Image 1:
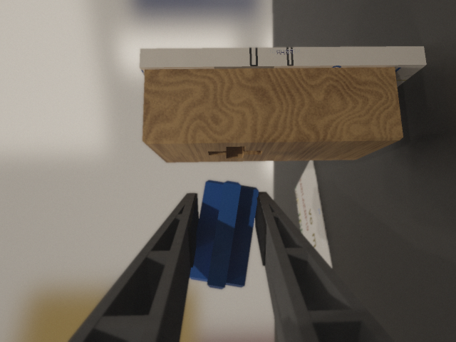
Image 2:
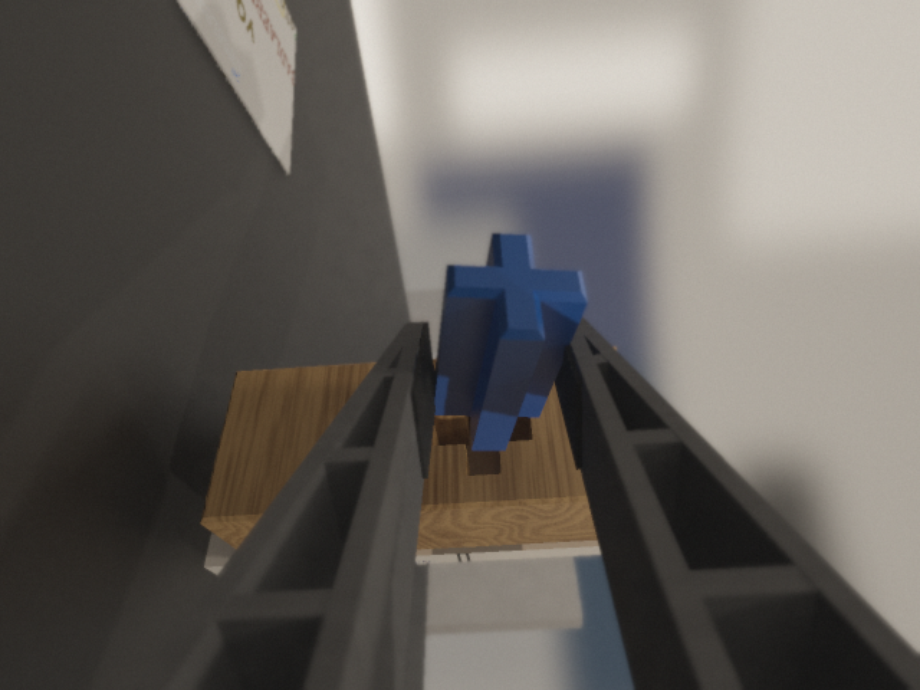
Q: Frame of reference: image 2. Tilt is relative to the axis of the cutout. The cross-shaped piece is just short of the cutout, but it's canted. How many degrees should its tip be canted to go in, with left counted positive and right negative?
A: -10°

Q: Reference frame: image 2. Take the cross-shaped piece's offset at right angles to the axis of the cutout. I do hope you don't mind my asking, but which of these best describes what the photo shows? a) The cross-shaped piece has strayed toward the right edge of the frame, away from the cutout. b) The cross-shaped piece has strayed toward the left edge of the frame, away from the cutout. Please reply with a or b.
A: a

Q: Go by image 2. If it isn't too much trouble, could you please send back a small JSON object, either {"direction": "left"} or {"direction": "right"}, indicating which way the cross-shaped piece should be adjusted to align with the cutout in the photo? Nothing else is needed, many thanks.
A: {"direction": "left"}

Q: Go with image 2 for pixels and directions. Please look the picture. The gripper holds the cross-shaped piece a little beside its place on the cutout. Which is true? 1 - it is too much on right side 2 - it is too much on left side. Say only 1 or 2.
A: 1

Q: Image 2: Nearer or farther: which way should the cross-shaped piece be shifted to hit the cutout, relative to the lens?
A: Farther

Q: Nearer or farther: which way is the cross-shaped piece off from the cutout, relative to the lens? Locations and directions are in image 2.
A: Nearer

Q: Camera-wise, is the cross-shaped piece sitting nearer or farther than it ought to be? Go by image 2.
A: nearer
